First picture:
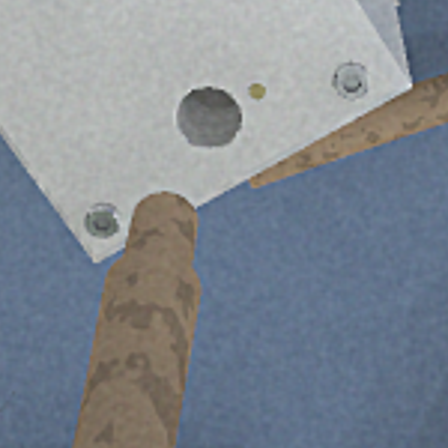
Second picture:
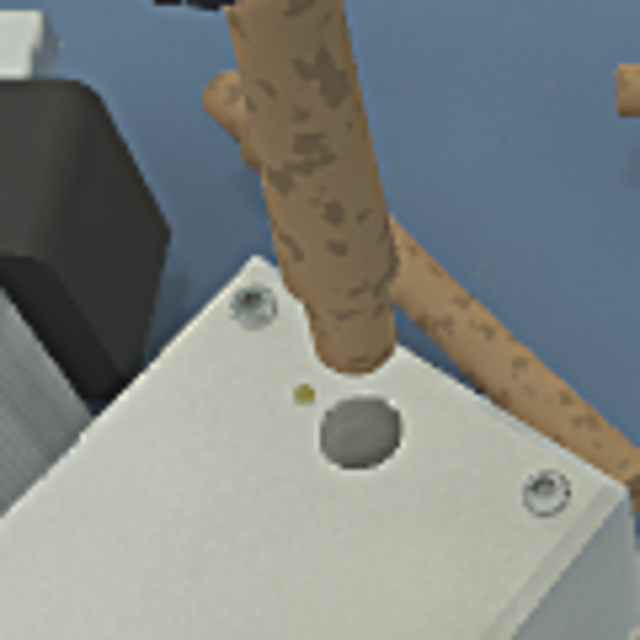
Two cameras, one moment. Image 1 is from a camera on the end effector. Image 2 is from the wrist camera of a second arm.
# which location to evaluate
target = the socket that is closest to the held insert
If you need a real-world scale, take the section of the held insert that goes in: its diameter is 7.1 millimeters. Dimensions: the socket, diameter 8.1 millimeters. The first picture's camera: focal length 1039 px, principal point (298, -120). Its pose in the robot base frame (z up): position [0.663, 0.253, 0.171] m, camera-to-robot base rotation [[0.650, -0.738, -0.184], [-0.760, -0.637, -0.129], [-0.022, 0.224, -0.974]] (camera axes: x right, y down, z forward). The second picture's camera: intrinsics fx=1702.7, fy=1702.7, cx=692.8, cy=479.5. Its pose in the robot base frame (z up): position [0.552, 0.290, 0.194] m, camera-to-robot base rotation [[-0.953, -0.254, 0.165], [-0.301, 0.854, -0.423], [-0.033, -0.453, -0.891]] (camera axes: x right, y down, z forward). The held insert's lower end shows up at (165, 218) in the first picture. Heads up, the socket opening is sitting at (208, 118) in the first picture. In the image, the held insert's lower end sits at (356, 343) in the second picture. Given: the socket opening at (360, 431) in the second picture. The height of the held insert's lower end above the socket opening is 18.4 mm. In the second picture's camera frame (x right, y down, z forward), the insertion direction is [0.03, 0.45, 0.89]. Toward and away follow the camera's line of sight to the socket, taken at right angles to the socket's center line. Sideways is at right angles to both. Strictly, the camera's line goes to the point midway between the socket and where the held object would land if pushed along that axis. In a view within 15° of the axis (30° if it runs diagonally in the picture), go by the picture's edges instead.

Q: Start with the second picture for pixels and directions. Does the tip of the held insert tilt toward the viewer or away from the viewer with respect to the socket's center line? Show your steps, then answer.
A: If it were straight, the held insert would be seen about 34° from end-on
It's seen about 36° from end-on
Its back end leans 36 - 34 = 2° away from the viewer, so its tip points toward the viewer
=> Toward
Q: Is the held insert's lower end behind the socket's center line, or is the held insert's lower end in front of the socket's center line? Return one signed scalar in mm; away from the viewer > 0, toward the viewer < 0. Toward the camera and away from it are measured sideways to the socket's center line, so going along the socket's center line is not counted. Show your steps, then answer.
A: The second picture: tip at (356, 343), socket at (360, 431)
The first picture: tip at (165, 218), socket at (208, 118)
Let g be the gap along the axis, d the offset away from the second picture's camera, and s the offset to the right in the second picture
s ≈ 2.7 mm
In the second picture it looks 7.1 mm out along the axis: 0.52 g + 0.85 d - 0.01 s = 7.1
In the first picture it looks -2.0 mm across the axis (right is positive): 0.97 d + 0.25 s = -2.0
Solving: g = 18.2 mm, d = -2.8 mm
=> -2.8
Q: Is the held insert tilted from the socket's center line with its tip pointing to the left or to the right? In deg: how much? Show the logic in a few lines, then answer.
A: Tip at (356, 343)
30 mm back along its center line: (303, 96)
If it were straight, that would be at (266, 118)
The difference has a component of 42.7 px to the right
At about 14.4 px/mm, that's 42.7 / 14.4 = 3.0 mm
Its back end leans asin(3.0 / 30) = 6° that way, so its tip points to the left
=> Left, 6 degrees
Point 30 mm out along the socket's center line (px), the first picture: (175, 259)
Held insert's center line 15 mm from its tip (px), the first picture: (147, 319)
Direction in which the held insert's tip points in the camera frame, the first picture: [-0.01, -0.32, 0.95]
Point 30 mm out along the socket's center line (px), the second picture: (283, 252)
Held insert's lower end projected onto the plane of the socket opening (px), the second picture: (396, 444)
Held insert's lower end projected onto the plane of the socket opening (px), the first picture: (187, 138)
